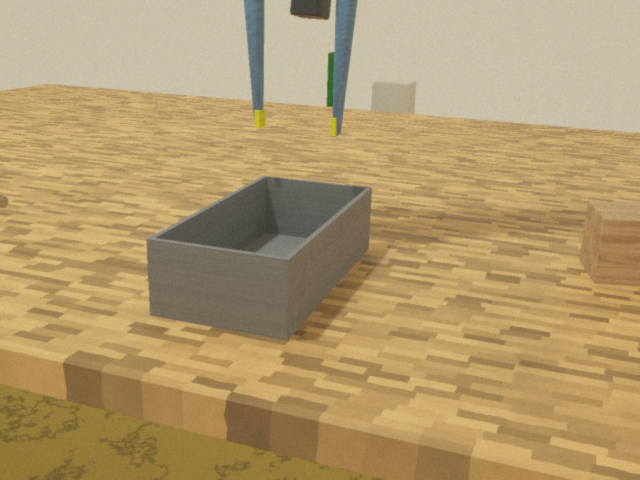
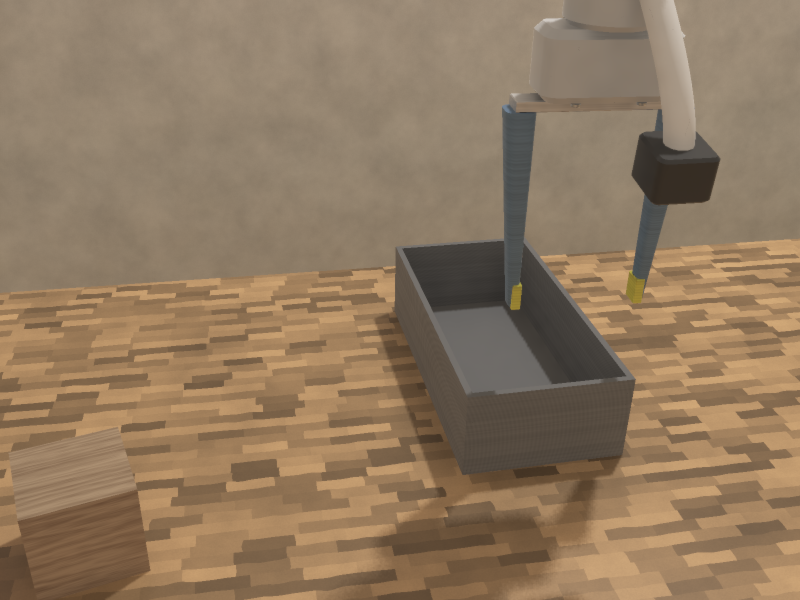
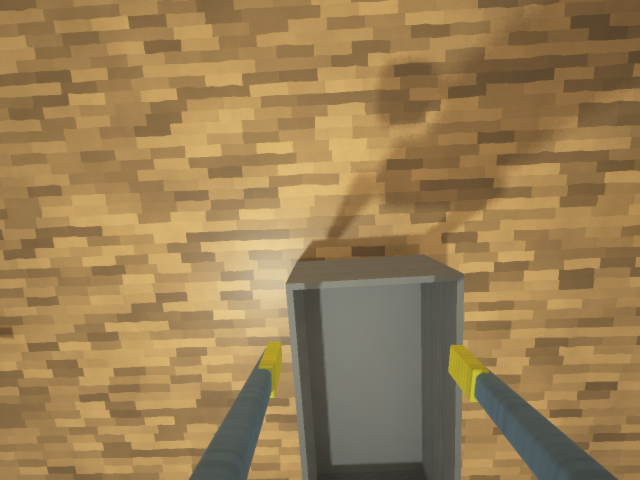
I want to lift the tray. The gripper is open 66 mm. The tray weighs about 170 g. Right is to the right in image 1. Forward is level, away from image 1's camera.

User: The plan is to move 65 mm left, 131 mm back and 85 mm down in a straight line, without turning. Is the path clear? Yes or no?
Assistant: Yes
